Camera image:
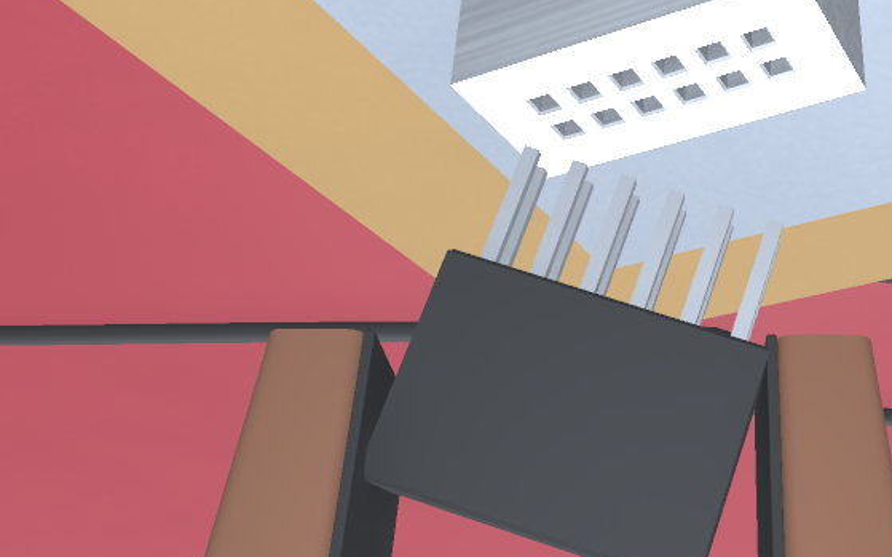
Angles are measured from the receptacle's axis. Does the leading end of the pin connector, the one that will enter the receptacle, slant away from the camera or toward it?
toward

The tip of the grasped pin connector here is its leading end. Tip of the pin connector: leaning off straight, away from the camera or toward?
Toward

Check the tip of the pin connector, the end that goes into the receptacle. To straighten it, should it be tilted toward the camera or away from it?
Away from it

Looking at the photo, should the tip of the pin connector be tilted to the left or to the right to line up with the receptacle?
To the left.

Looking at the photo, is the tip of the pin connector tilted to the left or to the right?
To the right.

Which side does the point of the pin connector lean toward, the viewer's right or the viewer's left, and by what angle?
The viewer's right, 17°

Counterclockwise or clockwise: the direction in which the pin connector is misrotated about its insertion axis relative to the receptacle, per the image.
clockwise

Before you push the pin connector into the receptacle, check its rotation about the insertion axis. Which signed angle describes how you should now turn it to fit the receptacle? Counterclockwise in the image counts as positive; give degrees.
+27°

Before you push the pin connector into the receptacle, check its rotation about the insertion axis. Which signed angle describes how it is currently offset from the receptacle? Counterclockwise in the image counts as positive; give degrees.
-27°
